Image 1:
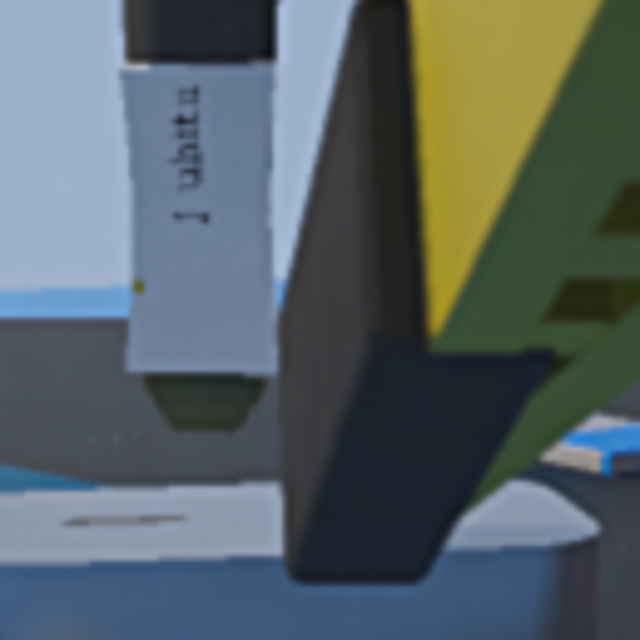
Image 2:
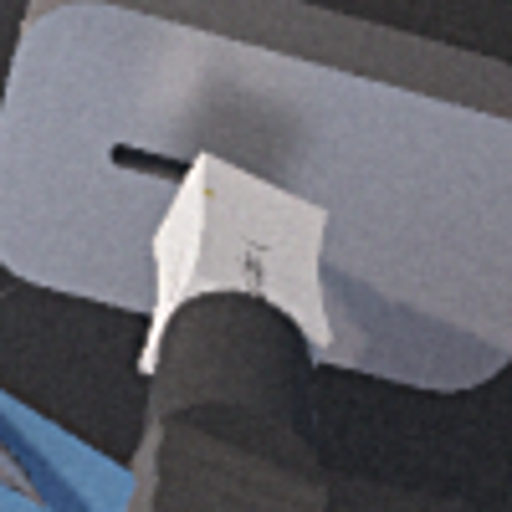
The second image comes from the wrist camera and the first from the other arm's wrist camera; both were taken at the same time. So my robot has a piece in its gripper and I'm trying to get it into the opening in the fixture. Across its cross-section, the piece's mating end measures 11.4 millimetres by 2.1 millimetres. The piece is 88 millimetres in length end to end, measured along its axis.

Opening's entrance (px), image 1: (125, 520)
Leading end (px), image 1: (205, 431)
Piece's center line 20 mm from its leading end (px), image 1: (203, 221)
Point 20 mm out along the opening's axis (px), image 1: (120, 310)
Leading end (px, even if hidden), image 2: (241, 200)
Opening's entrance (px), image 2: (164, 167)
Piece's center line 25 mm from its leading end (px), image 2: (237, 306)
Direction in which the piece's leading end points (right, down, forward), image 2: [0.00, -0.55, 0.83]
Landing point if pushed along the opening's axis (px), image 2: (241, 174)
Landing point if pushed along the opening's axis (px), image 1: (207, 514)

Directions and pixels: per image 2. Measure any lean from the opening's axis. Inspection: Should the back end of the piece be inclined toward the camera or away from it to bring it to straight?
The back end should be inclined 3.1° toward the camera.

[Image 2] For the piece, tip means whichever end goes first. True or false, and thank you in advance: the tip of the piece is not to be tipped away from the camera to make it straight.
False

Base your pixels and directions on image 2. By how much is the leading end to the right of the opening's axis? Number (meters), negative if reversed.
0.008

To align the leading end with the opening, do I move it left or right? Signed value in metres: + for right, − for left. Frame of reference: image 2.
-0.008

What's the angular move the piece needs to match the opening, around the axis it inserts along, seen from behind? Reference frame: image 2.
10.7 degrees counterclockwise

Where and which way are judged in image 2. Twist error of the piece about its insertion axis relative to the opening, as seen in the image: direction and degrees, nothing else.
clockwise 10.7°

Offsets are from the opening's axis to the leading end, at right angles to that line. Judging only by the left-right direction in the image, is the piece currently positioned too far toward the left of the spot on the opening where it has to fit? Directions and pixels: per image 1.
No

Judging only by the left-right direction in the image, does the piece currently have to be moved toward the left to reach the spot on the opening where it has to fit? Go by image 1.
Yes
